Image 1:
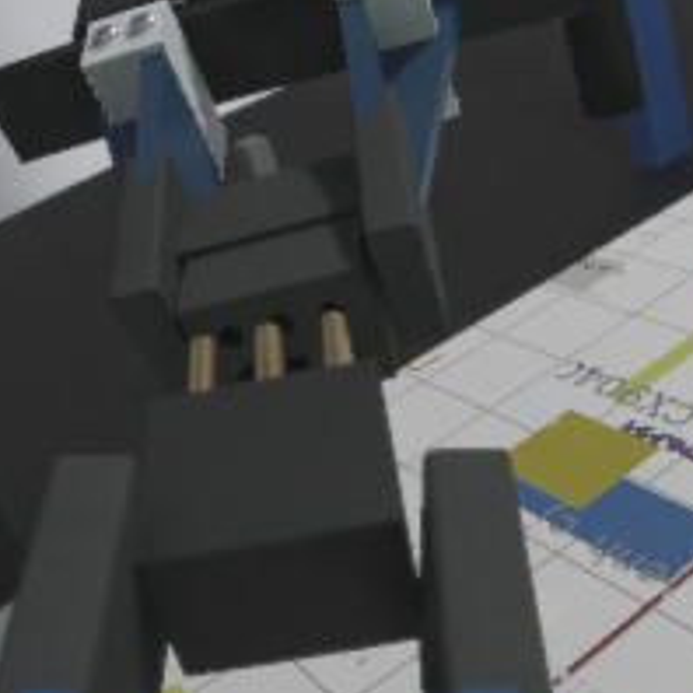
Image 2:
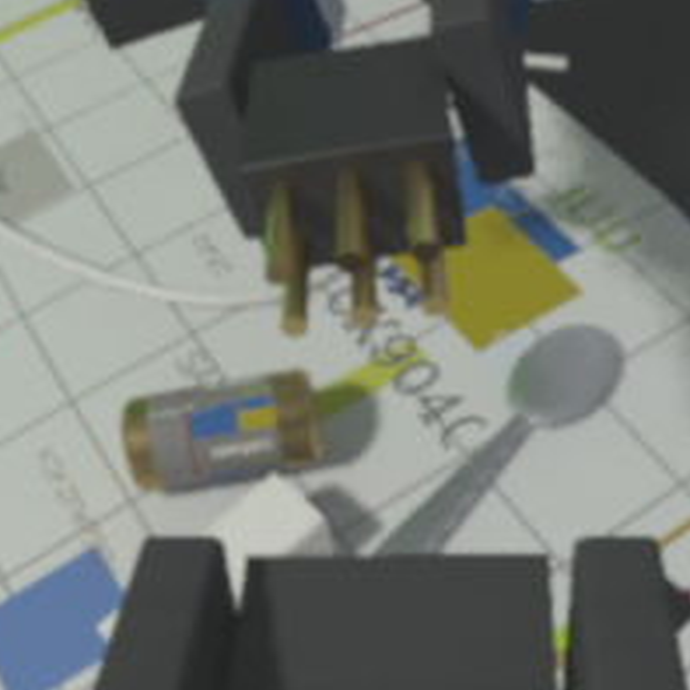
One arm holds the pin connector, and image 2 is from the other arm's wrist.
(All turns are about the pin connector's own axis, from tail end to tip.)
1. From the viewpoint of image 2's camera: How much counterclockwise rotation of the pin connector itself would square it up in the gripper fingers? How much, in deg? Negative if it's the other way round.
8.4

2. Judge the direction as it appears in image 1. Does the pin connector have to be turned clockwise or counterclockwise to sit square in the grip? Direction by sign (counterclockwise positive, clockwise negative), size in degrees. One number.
-8.4

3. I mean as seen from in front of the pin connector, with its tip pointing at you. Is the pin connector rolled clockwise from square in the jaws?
yes

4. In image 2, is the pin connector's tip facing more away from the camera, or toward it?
toward
